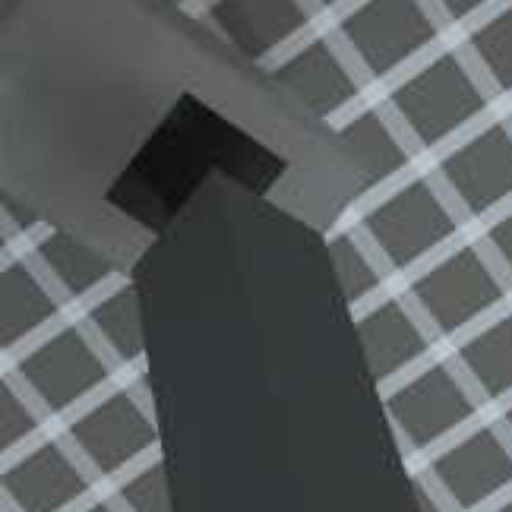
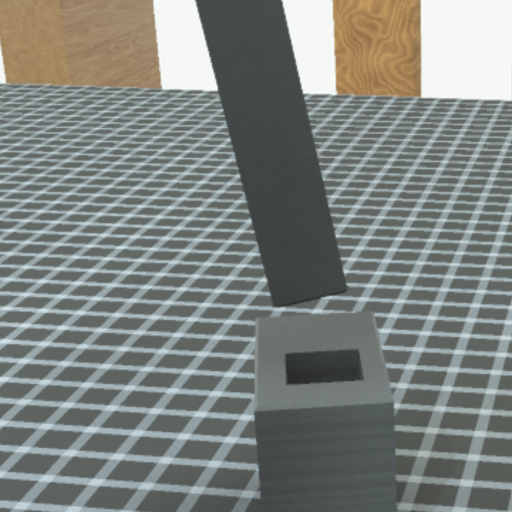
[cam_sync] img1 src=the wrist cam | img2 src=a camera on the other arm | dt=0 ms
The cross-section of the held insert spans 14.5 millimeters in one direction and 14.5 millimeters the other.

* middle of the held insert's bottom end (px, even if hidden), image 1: x=225, y=249
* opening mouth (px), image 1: x=195, y=180
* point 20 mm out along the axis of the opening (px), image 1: x=234, y=233
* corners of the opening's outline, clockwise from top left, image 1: x=185, y=90, x=289, y=163, x=205, y=268, x=102, y=197
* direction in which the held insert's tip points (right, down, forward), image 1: [0.09, -0.48, 0.87]
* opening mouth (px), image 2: x=323, y=366
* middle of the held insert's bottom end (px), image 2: x=308, y=288
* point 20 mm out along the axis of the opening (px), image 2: x=319, y=274
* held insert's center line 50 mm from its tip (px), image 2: x=247, y=34
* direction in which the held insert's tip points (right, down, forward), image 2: [0.17, 0.89, 0.42]
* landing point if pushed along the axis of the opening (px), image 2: x=312, y=369
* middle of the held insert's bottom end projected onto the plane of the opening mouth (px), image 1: x=192, y=201

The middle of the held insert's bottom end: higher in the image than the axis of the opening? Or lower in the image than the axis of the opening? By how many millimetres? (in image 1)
lower, 2.6 mm

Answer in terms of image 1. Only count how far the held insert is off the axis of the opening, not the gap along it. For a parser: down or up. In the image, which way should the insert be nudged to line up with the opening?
up

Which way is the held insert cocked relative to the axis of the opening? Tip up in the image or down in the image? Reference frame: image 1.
up

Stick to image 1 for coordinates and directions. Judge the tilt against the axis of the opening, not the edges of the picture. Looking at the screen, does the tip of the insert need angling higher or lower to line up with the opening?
Lower

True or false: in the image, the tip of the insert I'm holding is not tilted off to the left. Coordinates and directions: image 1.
True

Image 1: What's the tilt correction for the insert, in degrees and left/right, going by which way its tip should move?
6° left

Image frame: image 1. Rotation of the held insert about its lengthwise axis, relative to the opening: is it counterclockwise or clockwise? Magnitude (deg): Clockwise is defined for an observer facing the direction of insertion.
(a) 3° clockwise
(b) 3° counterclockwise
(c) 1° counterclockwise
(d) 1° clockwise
b

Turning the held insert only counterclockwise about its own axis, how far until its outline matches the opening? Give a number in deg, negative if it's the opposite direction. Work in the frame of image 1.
-3
